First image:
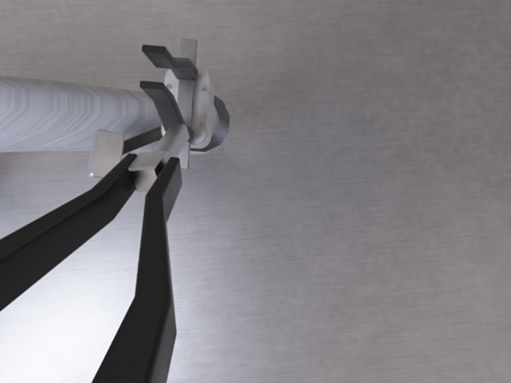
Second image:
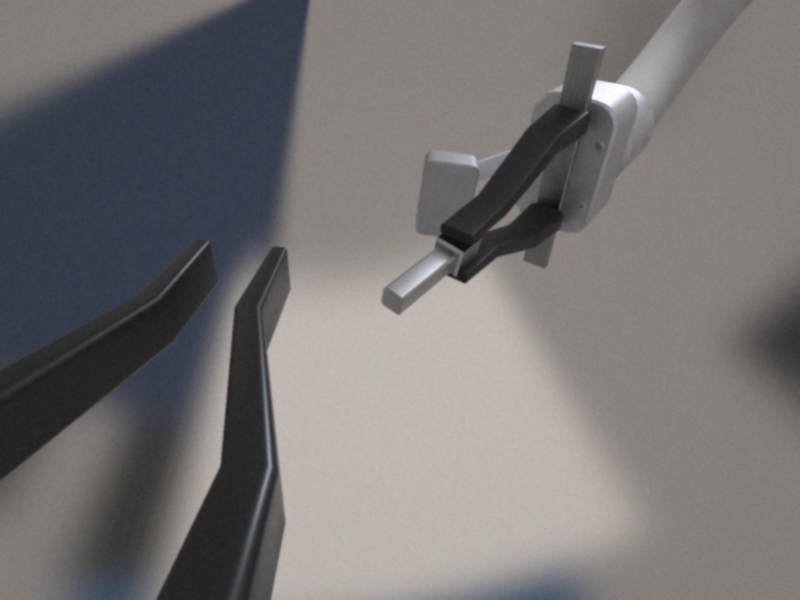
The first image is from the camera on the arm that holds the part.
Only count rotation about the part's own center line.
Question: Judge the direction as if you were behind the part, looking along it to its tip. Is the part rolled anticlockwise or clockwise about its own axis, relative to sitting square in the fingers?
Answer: anticlockwise
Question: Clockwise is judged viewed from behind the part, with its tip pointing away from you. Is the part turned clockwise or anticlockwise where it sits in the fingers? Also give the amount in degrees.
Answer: anticlockwise, 9°
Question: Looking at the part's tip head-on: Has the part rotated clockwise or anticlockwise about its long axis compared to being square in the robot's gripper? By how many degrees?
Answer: clockwise, 9°
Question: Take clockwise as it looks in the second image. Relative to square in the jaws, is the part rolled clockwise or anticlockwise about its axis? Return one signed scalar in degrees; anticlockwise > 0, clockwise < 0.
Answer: -9
